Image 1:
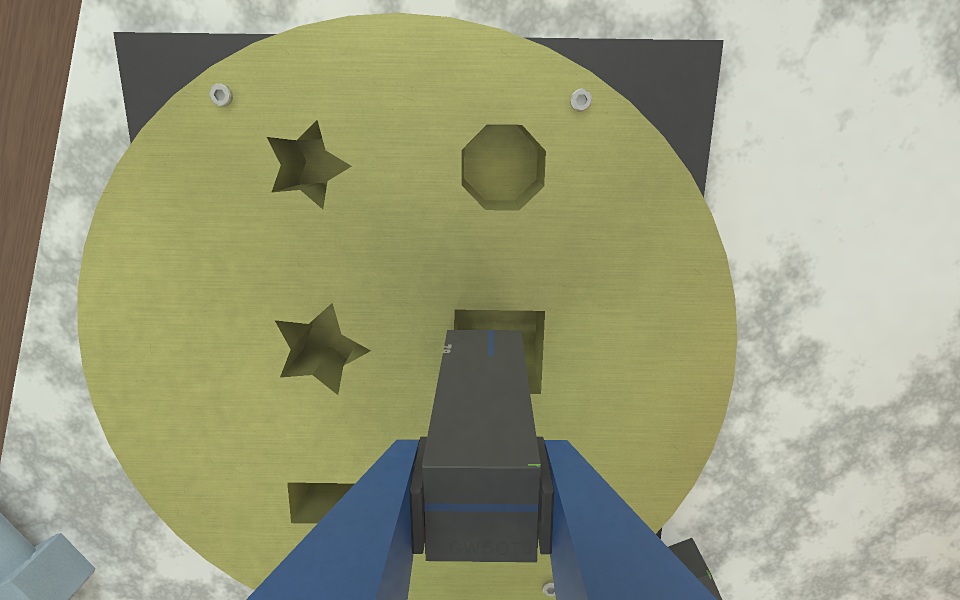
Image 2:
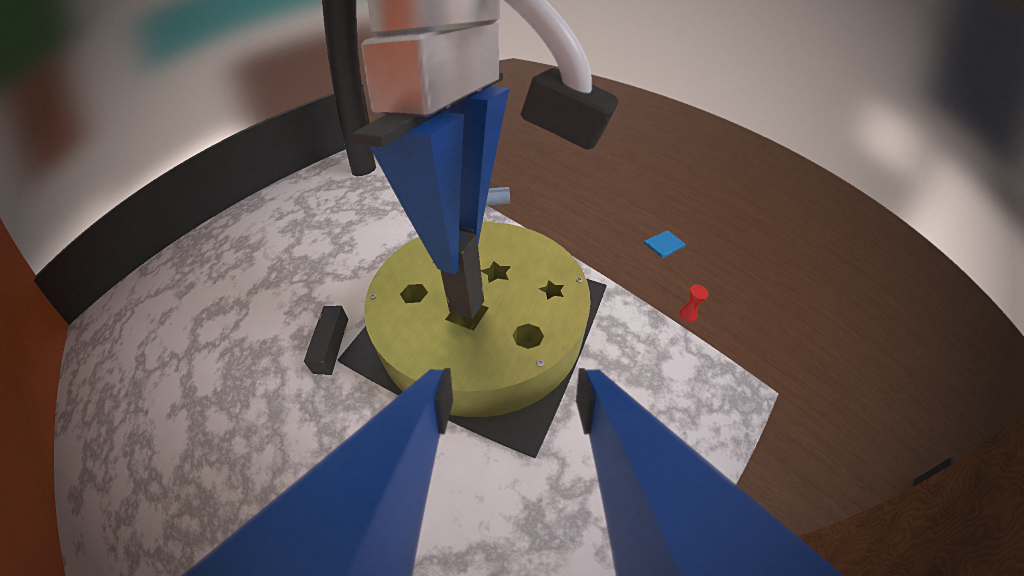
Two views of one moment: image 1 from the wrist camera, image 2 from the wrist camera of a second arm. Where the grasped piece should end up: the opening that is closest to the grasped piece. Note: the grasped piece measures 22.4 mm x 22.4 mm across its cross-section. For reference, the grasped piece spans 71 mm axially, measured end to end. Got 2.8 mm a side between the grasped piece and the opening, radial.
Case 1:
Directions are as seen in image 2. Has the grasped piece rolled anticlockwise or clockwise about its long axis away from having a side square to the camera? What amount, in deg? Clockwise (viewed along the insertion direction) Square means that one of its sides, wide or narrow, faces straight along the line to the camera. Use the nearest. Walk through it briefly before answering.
Across its tip, its midline runs from x=455, y=302 to x=478, y=310
Square to the camera, that would run from x=454, y=308 to x=479, y=304
So it's rolled about 36° clockwise
=> Clockwise, 36 degrees

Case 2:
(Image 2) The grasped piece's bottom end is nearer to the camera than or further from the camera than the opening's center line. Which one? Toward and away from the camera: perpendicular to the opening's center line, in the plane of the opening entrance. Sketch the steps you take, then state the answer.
Image 2: tip at x=466, y=306, opening at x=467, y=313
Image 1: tip at x=483, y=363, opening at x=498, y=352
Let g be the gap along the axis, d the offset away from image 2's camera, and s the offset to the right in image 2
s ≈ 0.7 mm
In image 2 it looks 6.0 mm out along the axis: 0.65 g + 0.76 d = 6.0
In image 1 it looks -4.8 mm across the axis (right is positive): -0.87 d - 0.5 s = -4.8
Solving: g = 3.3 mm, d = 5.1 mm
=> Further

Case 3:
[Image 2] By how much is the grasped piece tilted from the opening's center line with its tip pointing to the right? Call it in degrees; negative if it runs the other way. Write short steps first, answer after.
Tip at x=466, y=306
50 mm back along its center line: x=459, y=262
If it were straight, that would be at x=461, y=263
The difference has a component of 1.5 px to the left
At about 1.31 px/mm, that's 1.5 / 1.31 = 1.1 mm
Its tail end leans asin(1.1 / 50) = 1° that way, so its tip points to the right
=> 1

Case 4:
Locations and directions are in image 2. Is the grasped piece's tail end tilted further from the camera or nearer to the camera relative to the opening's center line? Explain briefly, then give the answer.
If it were straight, the grasped piece would be seen about 42° from end-on
It's seen about 43° from end-on
Its tail end leans 43 - 42 = 1° further from the camera, so its tip points nearer to the camera
=> Further

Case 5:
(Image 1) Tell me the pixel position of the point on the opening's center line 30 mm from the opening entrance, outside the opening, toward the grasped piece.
x=501, y=394

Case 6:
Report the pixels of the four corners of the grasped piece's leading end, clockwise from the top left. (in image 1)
x=447, y=329, x=520, y=329, x=519, y=395, x=448, y=395

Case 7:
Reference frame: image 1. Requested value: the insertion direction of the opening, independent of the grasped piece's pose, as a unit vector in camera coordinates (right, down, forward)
[0.01, -0.29, 0.96]

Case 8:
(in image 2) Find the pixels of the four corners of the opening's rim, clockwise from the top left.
x=461, y=297, x=489, y=307, x=473, y=330, x=444, y=319

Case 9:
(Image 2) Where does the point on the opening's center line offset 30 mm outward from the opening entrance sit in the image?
x=463, y=289

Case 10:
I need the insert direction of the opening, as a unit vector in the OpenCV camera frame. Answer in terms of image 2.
[0.00, 0.70, 0.72]

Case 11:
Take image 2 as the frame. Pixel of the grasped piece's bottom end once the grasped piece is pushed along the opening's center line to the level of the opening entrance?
x=467, y=308

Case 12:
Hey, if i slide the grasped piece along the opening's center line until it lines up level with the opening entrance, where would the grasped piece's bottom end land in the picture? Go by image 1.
x=483, y=359
